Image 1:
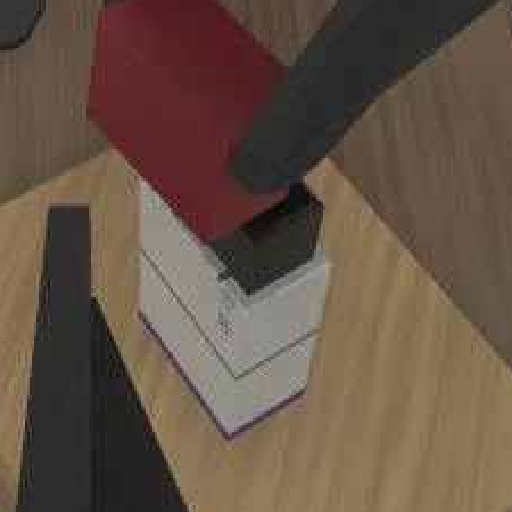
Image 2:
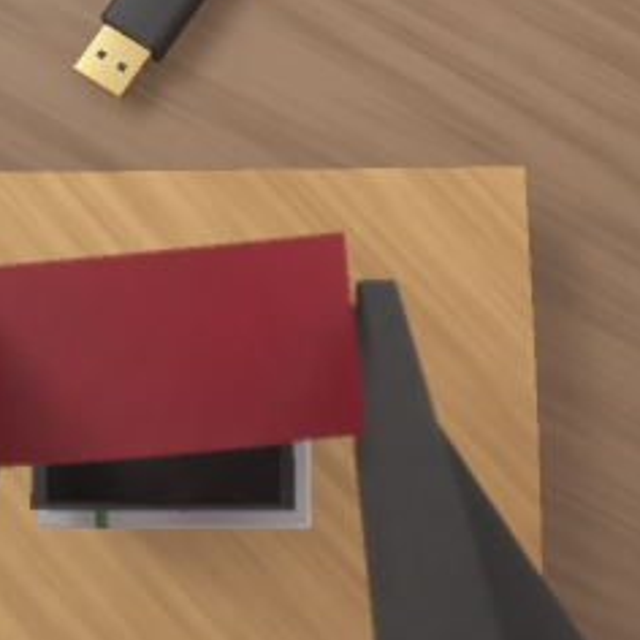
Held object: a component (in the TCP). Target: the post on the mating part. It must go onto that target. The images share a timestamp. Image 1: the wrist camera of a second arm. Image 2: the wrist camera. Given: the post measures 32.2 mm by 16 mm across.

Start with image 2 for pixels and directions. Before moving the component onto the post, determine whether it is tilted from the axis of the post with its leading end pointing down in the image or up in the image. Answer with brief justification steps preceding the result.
Leading end at (183, 349)
20 mm back along its center line: (172, 351)
If it were straight, that would be at (171, 326)
The difference has a component of 24.6 px down in the image
At about 9.8 px/mm, that's 24.6 / 9.8 = 2.5 mm
Its back end leans asin(2.5 / 20) = 7° that way, so its leading end points up in the image
Answer: up
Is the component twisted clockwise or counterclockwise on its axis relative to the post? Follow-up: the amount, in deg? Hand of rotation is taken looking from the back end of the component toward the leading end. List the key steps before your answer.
Across its leading end, its midline runs from (175, 267) to (191, 431)
Matched to the post, that would run from (182, 266) to (183, 431)
So it's rolled about 5° counterclockwise
Answer: counterclockwise, 5°
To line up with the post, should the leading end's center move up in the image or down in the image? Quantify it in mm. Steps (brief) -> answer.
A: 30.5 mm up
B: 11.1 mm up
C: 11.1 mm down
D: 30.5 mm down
Leading end at (183, 349), post at (161, 446)
Gap along the axis ≈ 7.4 mm
Pushed straight on, it lands at (186, 356)
Its miss has a component of 90.7 px up in the image
Scale that way ≈ 8.14 px/mm
Offset = 90.7 / 8.14 = 11.1 mm
Answer: C
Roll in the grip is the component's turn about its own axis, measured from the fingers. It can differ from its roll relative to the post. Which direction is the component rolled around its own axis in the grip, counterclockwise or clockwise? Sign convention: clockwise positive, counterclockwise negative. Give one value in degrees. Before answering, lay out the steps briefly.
Across its leading end, its midline runs from (175, 267) to (191, 431)
Square in the fingers, that would run from (182, 266) to (183, 431)
So it's rolled about 5° counterclockwise
Answer: -5
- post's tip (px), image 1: (240, 164)
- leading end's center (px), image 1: (183, 156)
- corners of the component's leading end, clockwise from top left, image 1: (85, 116), (164, 75), (285, 198), (204, 247)
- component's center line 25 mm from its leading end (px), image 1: (202, 67)
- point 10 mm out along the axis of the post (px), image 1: (243, 134)
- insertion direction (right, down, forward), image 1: [0.02, 0.61, 0.79]
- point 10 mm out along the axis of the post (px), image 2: (154, 443)
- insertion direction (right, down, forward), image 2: [0.01, 0.27, 0.96]
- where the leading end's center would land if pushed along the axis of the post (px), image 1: (182, 178)
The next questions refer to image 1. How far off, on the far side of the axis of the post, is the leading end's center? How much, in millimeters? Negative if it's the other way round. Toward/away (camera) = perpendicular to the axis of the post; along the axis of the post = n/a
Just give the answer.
-4.5
